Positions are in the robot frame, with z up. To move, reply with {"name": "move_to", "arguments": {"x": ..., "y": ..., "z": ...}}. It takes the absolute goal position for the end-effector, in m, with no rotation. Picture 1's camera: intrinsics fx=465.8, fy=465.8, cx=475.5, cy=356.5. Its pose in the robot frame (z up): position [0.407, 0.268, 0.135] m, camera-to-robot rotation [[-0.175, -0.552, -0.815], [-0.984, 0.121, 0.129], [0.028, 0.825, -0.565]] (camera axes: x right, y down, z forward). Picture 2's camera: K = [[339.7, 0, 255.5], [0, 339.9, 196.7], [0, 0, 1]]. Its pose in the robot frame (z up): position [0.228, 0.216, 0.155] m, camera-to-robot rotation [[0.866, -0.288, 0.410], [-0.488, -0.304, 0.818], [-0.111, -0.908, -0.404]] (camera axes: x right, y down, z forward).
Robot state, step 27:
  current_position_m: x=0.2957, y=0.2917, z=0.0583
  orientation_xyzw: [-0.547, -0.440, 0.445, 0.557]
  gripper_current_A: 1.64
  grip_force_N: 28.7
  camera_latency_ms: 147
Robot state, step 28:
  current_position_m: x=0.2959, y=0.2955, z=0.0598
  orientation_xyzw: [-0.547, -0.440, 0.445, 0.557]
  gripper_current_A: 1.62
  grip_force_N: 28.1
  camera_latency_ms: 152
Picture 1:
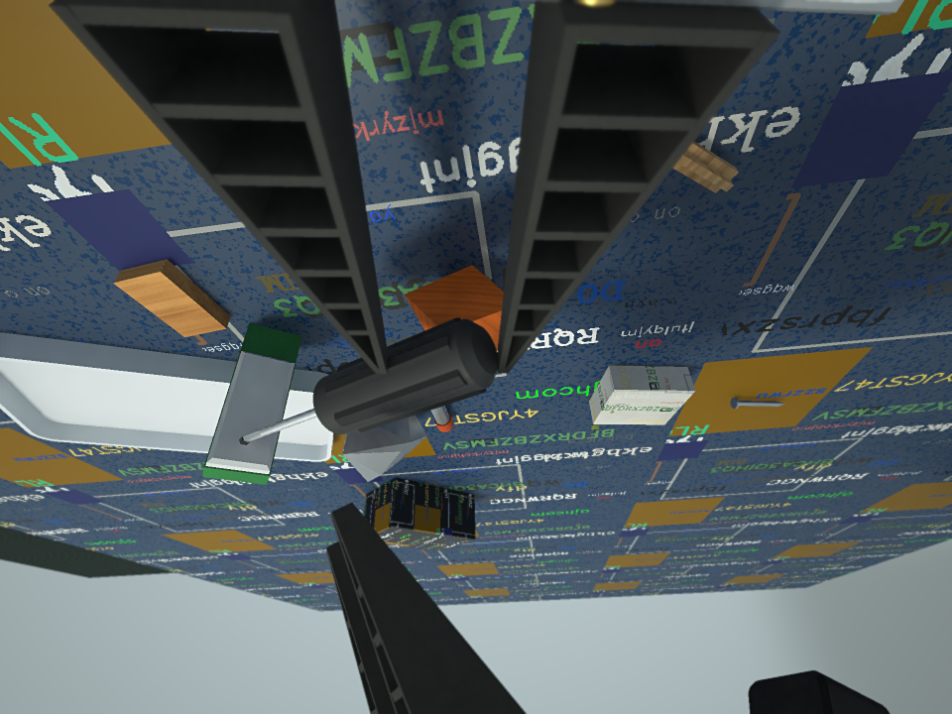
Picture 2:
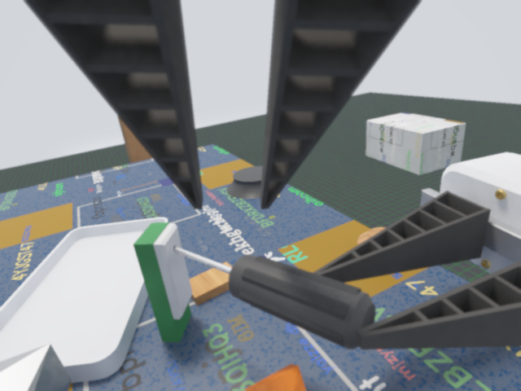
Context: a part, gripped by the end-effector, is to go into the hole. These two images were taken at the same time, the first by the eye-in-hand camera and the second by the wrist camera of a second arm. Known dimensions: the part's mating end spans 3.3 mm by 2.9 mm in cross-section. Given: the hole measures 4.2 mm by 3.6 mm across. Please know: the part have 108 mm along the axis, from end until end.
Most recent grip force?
28.1 N

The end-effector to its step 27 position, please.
{"name": "move_to", "arguments": {"x": 0.2957, "y": 0.2917, "z": 0.0583}}
